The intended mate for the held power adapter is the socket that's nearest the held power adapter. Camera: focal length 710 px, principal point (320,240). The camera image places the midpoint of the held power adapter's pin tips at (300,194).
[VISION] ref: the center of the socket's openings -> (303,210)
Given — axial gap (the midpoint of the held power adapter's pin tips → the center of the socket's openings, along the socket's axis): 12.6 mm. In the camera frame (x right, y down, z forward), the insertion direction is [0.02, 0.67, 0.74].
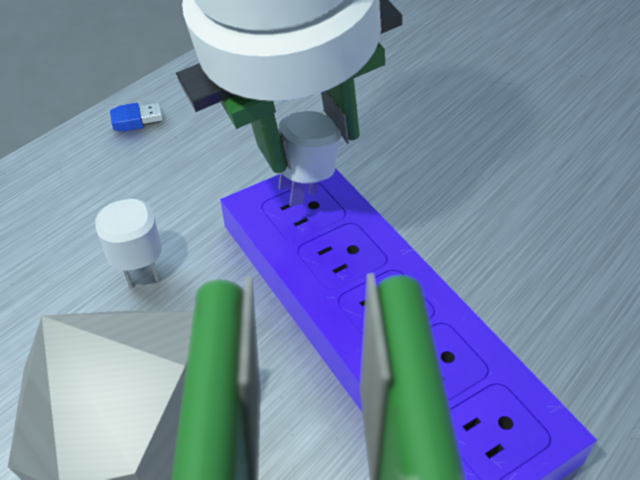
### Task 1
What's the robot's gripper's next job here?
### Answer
Tilt the held power adapter's top 9° left and 5° toward the camera, pivoting on its lower end. Roll it 6° counterclockwise, as seen from its top. Move the held power adapter 1 mm right and 2 mm away from the camera. Then guide it straight in.
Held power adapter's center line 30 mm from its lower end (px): (308,141)
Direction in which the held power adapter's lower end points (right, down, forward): [-0.13, 0.73, 0.67]
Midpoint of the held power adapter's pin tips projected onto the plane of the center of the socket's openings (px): (301,213)
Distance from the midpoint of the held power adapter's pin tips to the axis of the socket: 3 mm
